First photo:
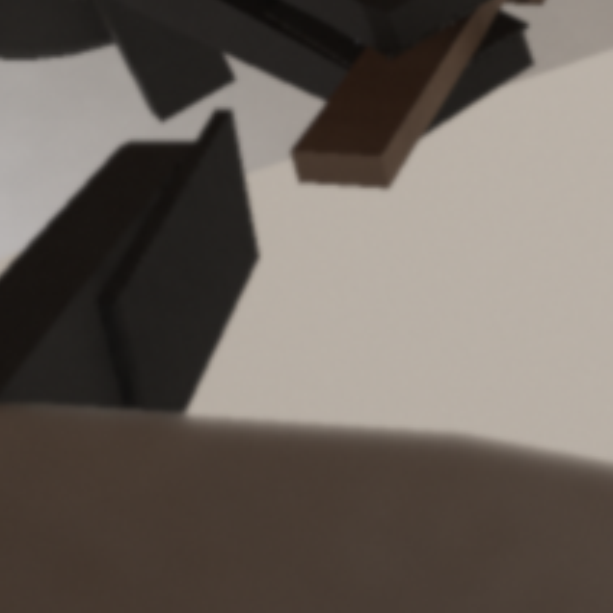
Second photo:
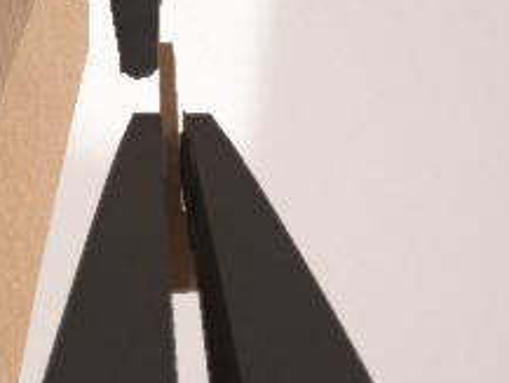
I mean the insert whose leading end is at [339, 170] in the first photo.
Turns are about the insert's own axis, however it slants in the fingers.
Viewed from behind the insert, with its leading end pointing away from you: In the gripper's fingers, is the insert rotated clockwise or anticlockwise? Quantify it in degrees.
Anticlockwise, 8°
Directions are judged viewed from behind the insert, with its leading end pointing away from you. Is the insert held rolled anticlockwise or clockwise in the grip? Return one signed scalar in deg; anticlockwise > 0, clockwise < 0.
8
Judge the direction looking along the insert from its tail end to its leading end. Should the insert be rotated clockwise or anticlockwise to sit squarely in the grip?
Clockwise
